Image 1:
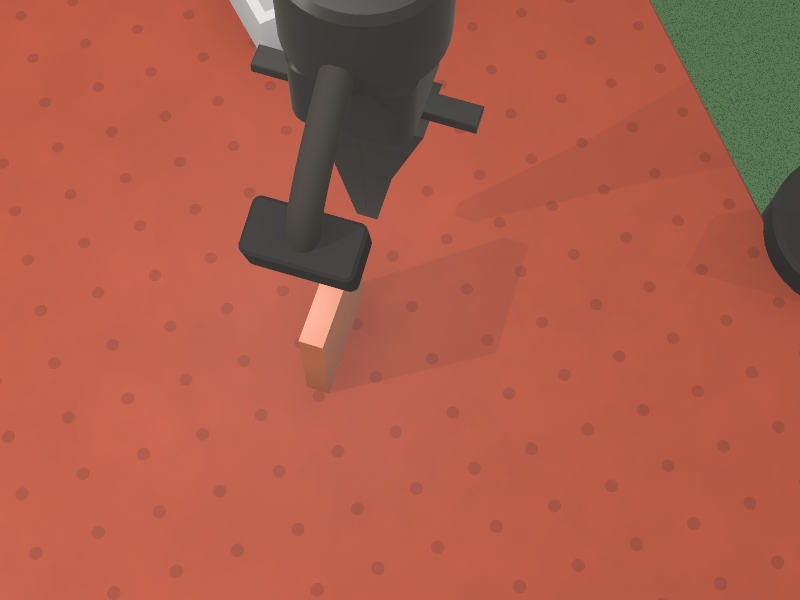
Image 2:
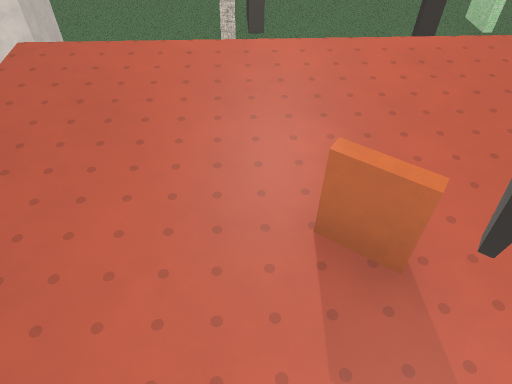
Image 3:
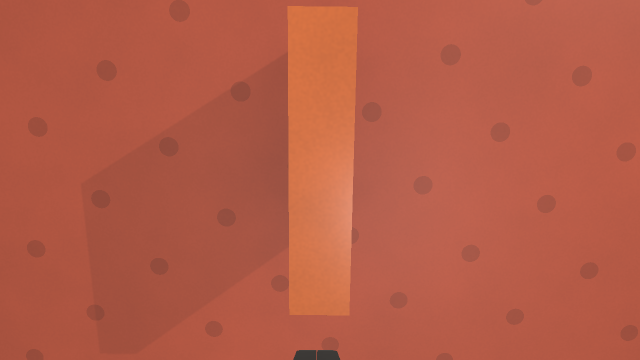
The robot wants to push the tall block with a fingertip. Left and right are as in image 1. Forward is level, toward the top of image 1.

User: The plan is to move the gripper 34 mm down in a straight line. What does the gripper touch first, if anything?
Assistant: Nothing
